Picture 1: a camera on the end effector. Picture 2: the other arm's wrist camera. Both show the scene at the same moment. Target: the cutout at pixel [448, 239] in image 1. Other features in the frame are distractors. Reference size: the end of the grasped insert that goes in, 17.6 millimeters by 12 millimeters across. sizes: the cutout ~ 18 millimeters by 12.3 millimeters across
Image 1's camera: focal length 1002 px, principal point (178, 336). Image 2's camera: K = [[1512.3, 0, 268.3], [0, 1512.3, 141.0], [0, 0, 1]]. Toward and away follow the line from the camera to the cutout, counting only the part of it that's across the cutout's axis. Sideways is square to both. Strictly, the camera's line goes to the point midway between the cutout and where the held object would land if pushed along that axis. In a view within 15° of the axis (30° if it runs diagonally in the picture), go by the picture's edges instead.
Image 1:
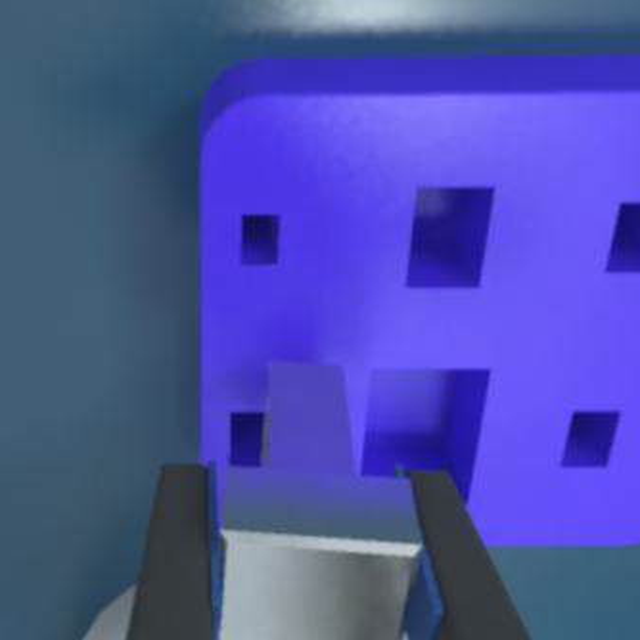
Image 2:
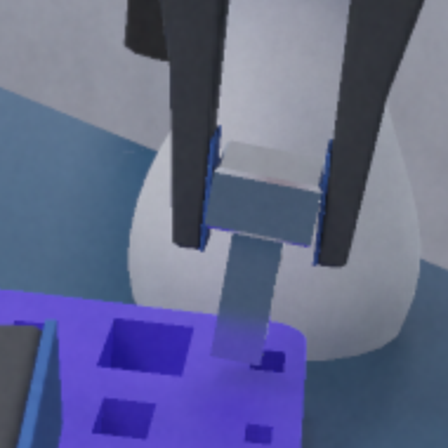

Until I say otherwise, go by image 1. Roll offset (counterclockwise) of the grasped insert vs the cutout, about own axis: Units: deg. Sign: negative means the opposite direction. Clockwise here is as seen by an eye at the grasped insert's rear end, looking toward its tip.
-2
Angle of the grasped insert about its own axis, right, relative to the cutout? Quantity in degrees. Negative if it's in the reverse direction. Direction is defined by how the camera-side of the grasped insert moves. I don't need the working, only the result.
2
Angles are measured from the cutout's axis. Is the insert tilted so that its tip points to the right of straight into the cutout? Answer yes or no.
yes
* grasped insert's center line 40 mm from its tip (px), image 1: (309, 576)
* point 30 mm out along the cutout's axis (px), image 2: (135, 295)
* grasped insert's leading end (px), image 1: (301, 407)
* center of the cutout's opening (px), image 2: (124, 418)
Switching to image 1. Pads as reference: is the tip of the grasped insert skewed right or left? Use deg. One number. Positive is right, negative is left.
4
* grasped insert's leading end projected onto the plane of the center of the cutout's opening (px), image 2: (235, 379)
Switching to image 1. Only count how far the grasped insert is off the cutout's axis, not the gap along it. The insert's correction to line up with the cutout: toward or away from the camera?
Toward
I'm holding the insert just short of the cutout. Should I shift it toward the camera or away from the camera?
I should shift it toward the camera.
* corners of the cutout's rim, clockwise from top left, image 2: (103, 397), (156, 403), (146, 439), (91, 433)
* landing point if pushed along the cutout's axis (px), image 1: (296, 379)
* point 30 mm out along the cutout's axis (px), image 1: (498, 331)
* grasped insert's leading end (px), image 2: (238, 346)
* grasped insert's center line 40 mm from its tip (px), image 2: (267, 191)
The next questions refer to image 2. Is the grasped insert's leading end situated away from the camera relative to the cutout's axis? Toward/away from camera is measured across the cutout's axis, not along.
yes
